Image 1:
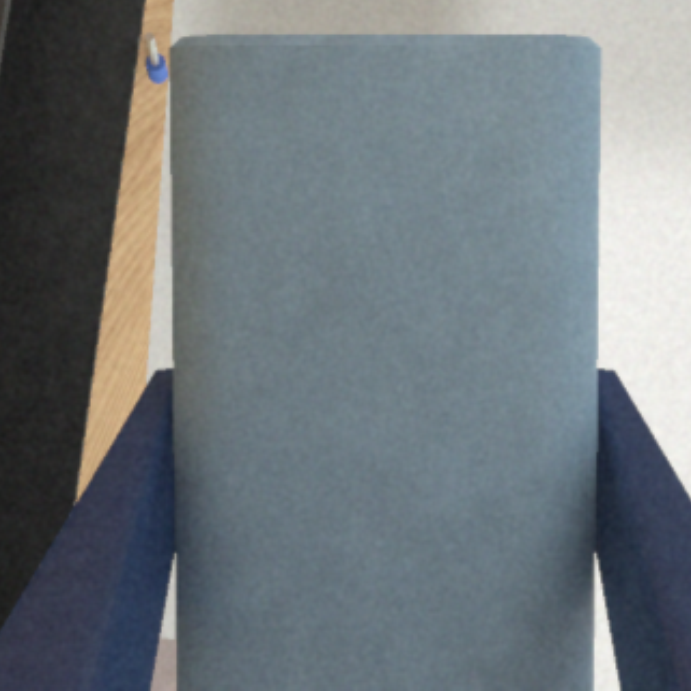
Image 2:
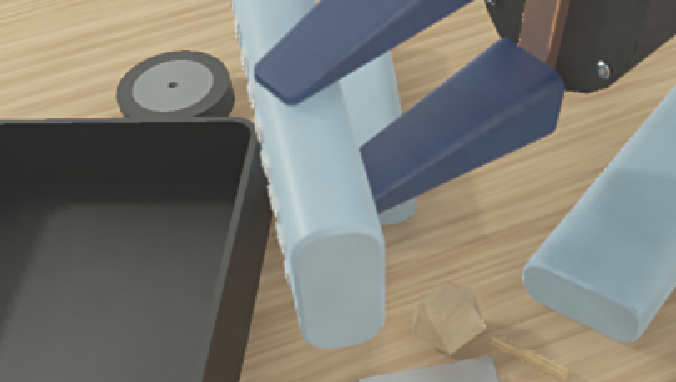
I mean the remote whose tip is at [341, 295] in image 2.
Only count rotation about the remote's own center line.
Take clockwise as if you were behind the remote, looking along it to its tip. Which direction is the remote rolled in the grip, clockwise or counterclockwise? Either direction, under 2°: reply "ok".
ok

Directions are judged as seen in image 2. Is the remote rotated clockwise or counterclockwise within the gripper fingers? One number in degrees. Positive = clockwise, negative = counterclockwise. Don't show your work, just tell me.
0

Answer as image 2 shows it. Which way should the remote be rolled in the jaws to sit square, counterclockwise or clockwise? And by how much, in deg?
0°
